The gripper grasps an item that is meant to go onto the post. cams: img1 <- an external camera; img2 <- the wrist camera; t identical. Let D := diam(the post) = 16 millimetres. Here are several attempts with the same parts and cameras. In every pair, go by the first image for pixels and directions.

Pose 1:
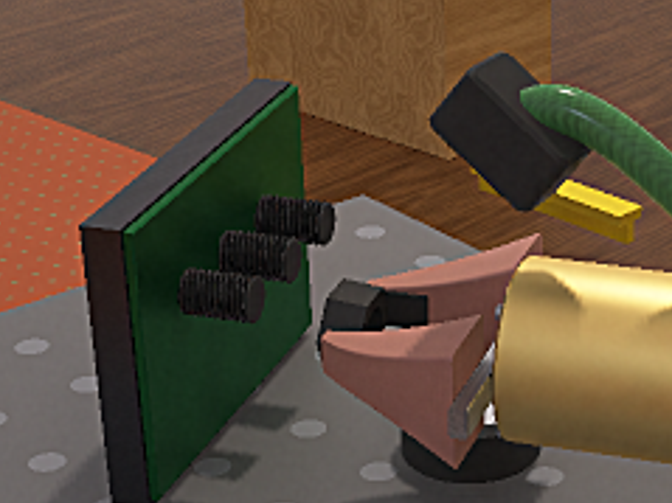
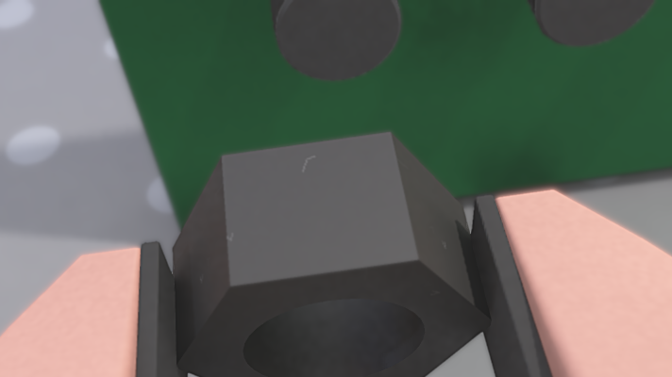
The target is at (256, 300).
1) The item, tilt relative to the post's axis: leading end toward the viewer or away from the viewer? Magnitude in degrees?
3° toward
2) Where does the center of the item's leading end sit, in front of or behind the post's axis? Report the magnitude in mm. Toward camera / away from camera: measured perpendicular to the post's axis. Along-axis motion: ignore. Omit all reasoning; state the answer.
4.4 mm in front
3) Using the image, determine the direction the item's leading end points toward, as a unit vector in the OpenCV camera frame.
[-0.96, -0.22, 0.16]
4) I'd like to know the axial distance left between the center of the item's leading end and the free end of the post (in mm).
28.5

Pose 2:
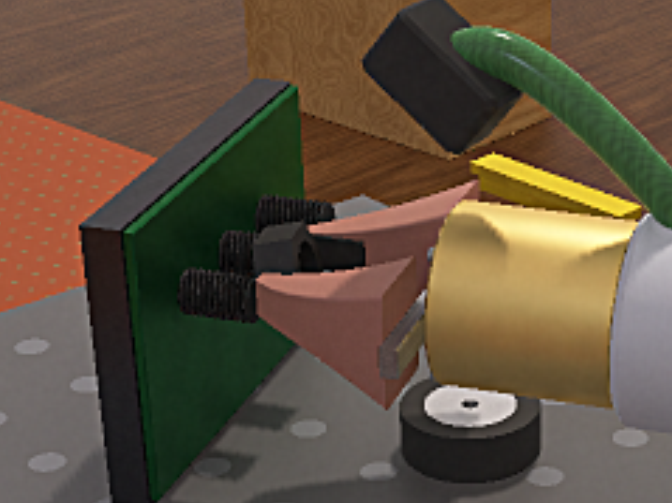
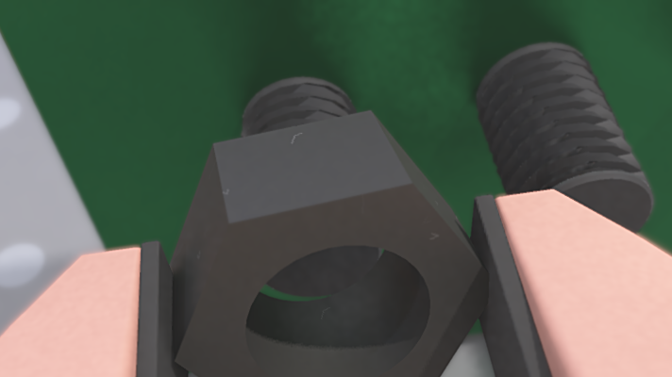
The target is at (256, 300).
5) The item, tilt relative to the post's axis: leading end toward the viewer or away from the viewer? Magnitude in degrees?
0°
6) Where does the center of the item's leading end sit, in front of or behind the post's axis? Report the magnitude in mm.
5.2 mm in front
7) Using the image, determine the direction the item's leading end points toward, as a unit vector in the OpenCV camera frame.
[-0.97, 0.13, 0.22]
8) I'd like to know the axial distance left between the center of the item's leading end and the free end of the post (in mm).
5.3

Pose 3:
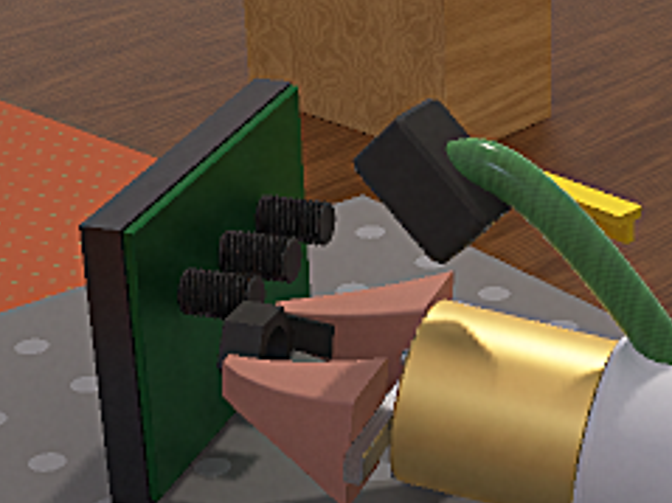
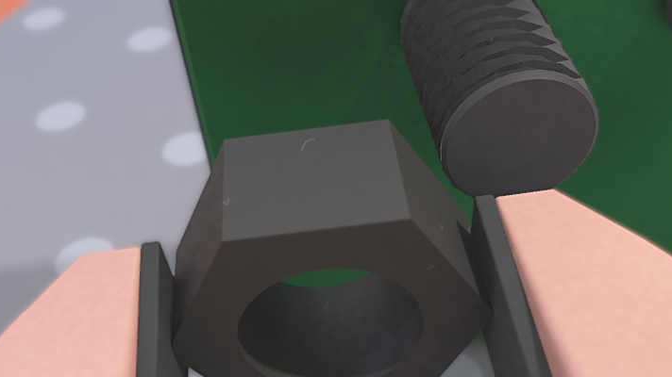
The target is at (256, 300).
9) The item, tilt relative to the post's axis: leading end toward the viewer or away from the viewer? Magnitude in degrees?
1° away
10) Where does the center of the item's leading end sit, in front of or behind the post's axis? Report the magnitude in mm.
14.6 mm in front
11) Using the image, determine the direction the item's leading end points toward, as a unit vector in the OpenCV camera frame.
[-0.96, -0.15, 0.24]
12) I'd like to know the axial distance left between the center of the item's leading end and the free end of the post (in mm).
1.2
